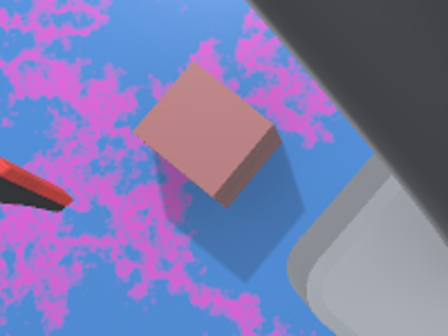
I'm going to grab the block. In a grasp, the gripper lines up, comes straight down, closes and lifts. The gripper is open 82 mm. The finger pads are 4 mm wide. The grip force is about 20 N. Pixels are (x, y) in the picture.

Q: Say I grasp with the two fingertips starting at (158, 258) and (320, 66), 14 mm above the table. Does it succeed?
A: Yes
